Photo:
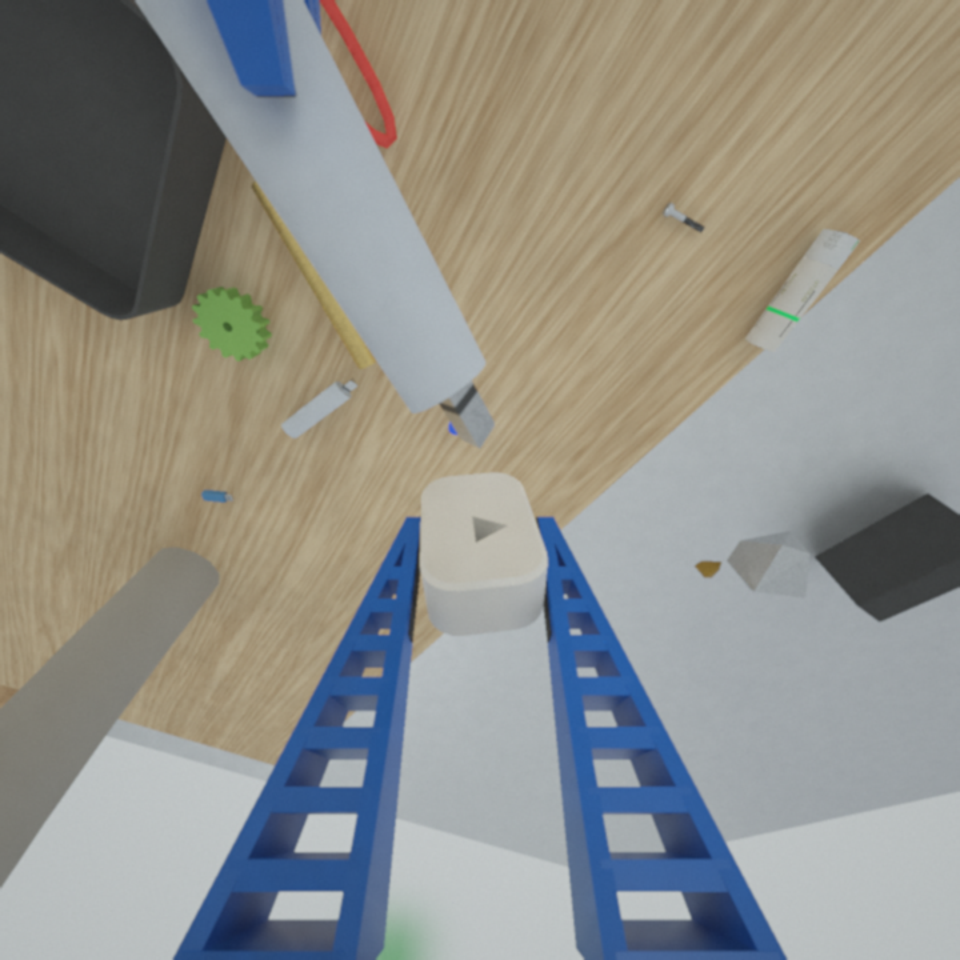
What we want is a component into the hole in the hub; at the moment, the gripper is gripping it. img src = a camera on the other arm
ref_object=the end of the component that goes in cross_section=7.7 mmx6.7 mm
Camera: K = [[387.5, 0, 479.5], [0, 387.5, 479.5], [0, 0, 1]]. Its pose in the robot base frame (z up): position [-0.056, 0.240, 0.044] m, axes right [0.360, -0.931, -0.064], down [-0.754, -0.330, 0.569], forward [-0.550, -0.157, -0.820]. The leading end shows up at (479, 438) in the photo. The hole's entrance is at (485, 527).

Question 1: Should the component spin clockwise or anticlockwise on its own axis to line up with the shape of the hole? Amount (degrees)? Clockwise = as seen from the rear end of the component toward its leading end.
Clockwise, 25.8°

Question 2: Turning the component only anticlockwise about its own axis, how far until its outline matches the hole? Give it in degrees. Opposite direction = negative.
-25.8

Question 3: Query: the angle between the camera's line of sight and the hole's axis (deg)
48.5°

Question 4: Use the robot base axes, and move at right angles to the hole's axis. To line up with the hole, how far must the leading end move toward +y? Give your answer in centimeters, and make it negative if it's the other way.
-0.06

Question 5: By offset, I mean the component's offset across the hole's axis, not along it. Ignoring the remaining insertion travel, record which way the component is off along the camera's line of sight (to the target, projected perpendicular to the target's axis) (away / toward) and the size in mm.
Toward, 1.4 mm

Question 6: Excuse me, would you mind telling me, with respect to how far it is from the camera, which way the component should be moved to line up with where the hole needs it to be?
Farther from the camera

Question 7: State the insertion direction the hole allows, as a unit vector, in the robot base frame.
[-0.92, -0.39, 0.00]

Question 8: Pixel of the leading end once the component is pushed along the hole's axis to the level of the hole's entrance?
(482, 531)

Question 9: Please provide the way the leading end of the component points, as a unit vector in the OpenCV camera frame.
[0.45, 0.72, 0.52]

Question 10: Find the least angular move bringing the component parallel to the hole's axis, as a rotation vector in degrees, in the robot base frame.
[-1, 2, -25]

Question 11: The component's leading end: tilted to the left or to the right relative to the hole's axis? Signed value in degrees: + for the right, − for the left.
25.4

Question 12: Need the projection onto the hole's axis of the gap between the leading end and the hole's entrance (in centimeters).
2.45 cm

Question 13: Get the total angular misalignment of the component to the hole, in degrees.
25.4°
